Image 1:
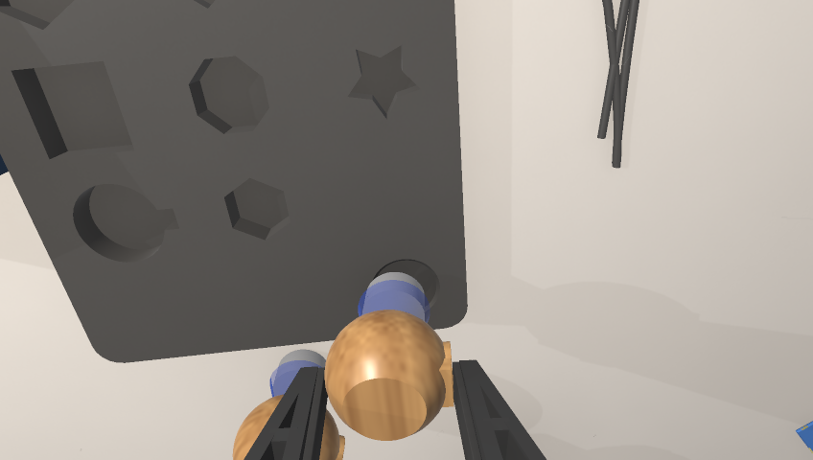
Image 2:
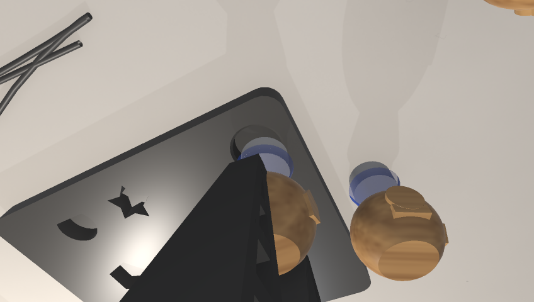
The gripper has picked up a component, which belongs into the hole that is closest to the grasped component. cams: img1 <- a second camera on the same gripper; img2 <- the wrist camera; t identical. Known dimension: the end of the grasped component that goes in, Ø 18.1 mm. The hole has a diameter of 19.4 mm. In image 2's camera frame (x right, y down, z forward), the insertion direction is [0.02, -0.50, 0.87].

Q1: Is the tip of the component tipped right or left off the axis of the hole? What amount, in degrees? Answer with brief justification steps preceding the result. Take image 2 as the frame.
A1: Tip at x=264, y=155
10 mm back along its center line: x=264, y=171
If it were straight, that would be at x=263, y=170
The difference has a component of 1.0 px right
At about 2.77 px/mm, that's 1.0 / 2.77 = 0.4 mm
Its tail end leans asin(0.4 / 10) = 2° that way, so its tip points left
Final answer: Left, 2 degrees
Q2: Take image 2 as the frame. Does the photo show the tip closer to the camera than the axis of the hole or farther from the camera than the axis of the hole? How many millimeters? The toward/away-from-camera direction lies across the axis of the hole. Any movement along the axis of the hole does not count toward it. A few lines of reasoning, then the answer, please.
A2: Image 2: tip at x=264, y=155, hole at x=257, y=149
Image 1: tip at x=395, y=296, hole at x=405, y=289
Let g be the gap along the axis, d the offset away from image 2's camera, and s the offset to the right in image 2
s ≈ 3.0 mm
In image 2 it looks 2.2 mm out along the axis: 0.5 g + 0.87 d - 0.02 s = 2.2
In image 1 it looks 1.8 mm out along the axis: 0.54 g - 0.42 d + 0.73 s = 1.8
Solving: g = 0.9 mm, d = 2.1 mm
Final answer: Farther, 2.1 mm
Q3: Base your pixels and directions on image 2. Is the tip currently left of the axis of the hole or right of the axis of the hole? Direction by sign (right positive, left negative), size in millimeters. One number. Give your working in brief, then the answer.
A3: Tip at x=264, y=155, hole at x=257, y=149
Gap along the axis ≈ 0.9 mm
Pushed straight in, it lands at x=264, y=154
Its miss has a component of 7.6 px right
Scale that way ≈ 2.57 px/mm
Offset = 7.6 / 2.57 = 3.0 mm
Final answer: 3.0
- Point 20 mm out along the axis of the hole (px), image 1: x=409, y=329
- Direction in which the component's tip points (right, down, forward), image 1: [0.03, -0.42, 0.91]
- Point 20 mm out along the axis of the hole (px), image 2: x=254, y=179
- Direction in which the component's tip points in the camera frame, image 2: [-0.01, -0.57, 0.82]
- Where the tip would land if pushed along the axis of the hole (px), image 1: x=395, y=294
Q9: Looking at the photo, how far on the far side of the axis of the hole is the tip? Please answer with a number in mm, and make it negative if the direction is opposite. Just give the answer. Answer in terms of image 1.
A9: 1.6
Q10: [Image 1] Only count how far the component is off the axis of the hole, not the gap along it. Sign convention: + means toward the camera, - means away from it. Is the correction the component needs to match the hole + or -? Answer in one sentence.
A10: The correction is +.
